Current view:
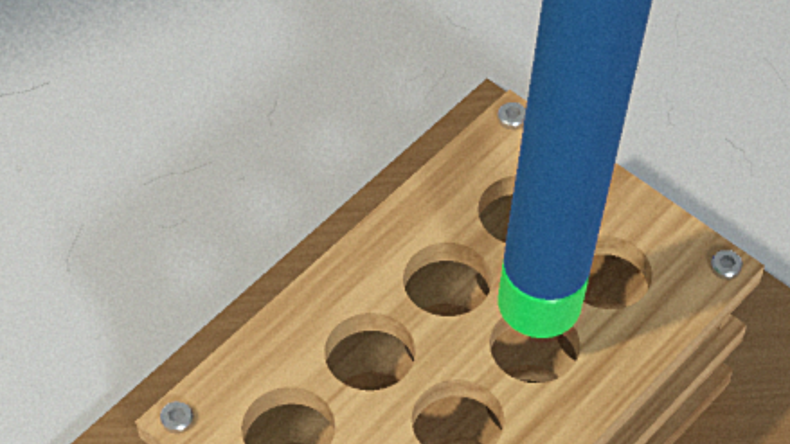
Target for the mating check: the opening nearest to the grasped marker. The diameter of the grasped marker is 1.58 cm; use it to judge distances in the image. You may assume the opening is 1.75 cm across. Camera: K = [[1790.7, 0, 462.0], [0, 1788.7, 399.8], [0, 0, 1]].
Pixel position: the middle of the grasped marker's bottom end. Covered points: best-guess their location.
(539, 304)
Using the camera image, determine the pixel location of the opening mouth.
(534, 344)
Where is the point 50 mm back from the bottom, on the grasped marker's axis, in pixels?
(569, 142)
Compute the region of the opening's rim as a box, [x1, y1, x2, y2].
[489, 306, 580, 383]
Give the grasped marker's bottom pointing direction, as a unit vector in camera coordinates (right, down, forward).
[-0.06, 0.48, 0.88]
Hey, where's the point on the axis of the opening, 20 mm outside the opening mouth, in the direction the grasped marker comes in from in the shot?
(541, 286)
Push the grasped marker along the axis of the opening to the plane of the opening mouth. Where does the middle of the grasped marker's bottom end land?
(535, 338)
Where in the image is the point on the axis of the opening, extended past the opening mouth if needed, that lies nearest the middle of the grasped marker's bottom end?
(538, 309)
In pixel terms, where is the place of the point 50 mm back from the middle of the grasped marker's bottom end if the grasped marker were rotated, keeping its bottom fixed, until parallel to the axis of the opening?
(557, 136)
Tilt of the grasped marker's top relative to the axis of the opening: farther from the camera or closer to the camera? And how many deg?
closer, 1°
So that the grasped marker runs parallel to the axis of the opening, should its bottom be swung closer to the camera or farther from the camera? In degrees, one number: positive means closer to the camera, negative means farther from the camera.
1
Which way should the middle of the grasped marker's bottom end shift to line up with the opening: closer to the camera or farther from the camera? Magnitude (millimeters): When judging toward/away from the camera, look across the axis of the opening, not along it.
closer, 1 mm
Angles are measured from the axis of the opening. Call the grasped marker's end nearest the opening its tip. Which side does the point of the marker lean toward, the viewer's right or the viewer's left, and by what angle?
The viewer's left, 2°
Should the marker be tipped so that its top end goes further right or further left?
left
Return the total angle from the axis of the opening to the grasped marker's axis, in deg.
3°
